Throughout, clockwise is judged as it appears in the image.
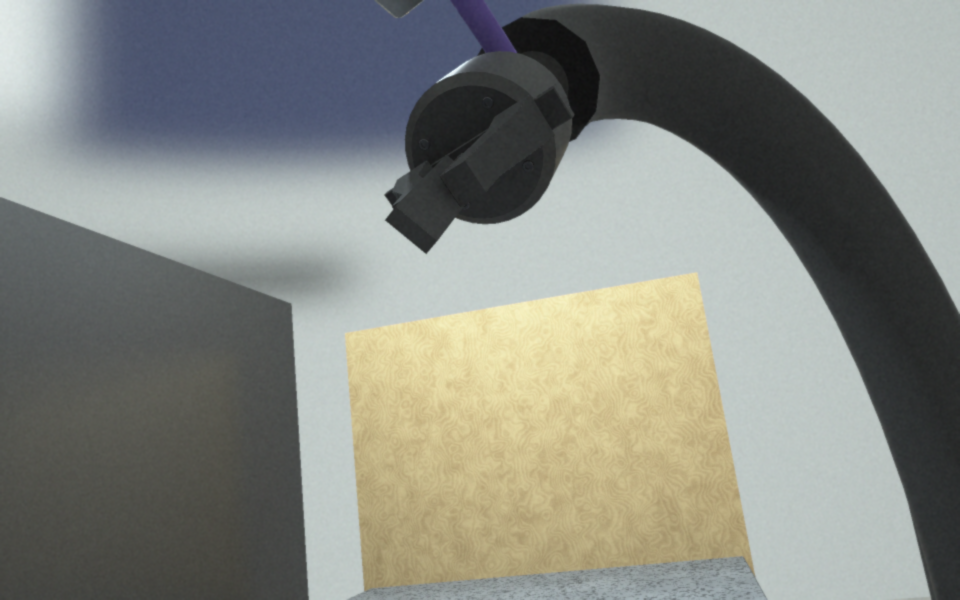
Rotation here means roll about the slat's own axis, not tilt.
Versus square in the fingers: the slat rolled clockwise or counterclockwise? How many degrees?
Counterclockwise, 18°
